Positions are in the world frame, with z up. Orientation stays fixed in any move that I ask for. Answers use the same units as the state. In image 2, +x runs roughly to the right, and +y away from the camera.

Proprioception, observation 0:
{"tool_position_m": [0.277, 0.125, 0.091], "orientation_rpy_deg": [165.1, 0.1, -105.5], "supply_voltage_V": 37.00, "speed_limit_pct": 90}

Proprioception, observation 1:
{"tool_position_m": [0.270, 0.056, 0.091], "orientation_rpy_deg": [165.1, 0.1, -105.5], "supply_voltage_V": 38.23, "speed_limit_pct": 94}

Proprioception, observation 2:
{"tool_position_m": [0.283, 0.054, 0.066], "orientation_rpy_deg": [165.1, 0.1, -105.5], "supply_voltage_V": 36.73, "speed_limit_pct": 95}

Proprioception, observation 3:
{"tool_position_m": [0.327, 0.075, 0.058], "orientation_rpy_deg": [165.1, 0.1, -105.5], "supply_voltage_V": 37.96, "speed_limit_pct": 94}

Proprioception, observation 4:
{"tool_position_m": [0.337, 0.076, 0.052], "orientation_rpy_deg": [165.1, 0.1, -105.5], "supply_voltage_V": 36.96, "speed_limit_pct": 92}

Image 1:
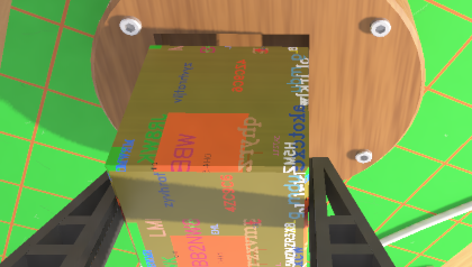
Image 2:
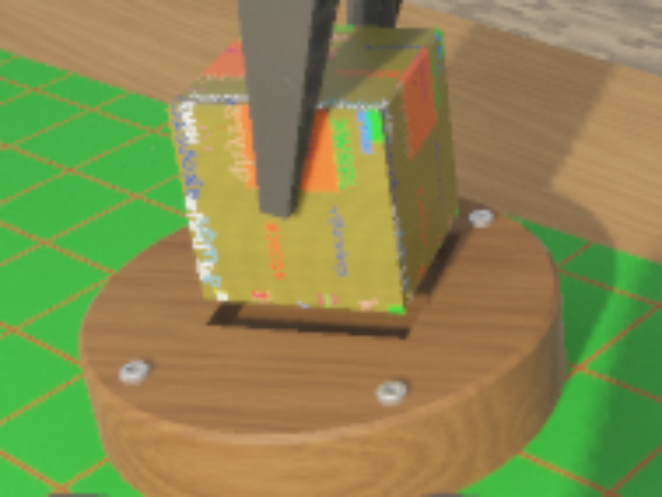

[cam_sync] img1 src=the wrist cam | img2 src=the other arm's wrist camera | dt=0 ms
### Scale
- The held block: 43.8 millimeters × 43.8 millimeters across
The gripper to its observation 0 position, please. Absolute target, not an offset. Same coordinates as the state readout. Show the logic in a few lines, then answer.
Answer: Now at [0.337, 0.076, 0.052]
Move by [-0.060, 0.049, 0.039]
x: 0.337 - 0.060 = 0.277
y: 0.076 + 0.049 = 0.125
z: 0.052 + 0.039 = 0.091
Answer: [0.277, 0.125, 0.091]
